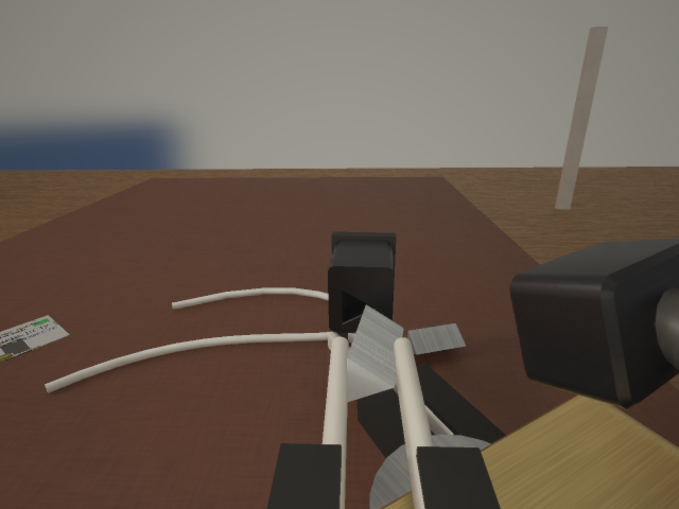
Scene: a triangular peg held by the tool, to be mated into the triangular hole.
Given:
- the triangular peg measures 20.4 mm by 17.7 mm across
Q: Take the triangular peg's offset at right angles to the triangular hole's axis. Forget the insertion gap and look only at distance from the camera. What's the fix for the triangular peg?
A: Move it away from the camera.

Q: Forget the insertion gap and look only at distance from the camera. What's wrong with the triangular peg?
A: Too close to the camera.

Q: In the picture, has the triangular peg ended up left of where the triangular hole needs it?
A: No

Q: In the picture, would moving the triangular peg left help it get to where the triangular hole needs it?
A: Yes

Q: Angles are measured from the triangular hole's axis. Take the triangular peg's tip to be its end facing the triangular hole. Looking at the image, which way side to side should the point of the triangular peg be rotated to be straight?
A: Left

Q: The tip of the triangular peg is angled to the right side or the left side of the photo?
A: It is angled to the right side.

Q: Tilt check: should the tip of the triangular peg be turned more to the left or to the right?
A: left
